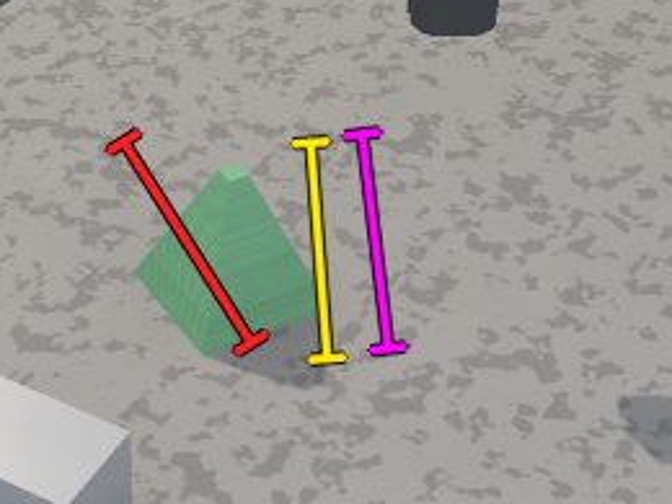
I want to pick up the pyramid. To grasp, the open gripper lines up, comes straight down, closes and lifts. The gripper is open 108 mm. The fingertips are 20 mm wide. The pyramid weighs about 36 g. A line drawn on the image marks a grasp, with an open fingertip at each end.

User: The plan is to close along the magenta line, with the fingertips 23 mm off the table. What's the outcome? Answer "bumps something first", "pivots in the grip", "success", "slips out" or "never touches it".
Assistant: never touches it
